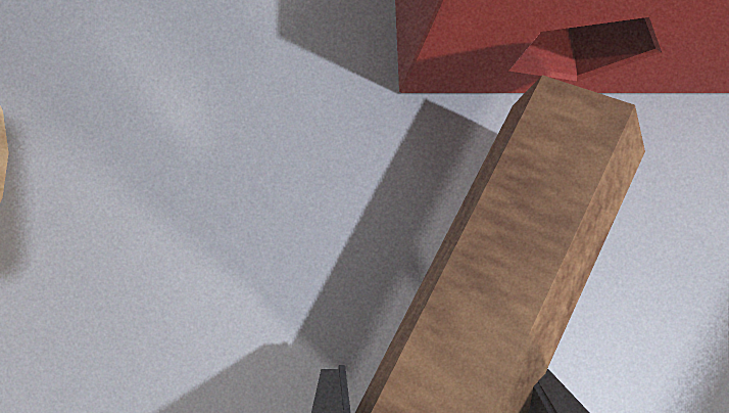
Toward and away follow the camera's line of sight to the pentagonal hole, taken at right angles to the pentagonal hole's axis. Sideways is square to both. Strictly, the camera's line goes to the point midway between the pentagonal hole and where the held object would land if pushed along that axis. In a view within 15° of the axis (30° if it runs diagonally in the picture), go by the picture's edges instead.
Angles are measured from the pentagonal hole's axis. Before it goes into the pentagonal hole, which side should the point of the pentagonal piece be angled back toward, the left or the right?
It should be angled back toward the left.

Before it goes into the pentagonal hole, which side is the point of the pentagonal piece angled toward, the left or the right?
It's angled toward the right.

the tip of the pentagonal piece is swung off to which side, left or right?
right

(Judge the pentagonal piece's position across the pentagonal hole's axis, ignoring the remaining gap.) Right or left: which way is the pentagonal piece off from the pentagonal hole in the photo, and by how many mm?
Left, 2.9 mm

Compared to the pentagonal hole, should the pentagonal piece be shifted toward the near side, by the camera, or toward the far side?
Toward the far side, 1.8 mm.
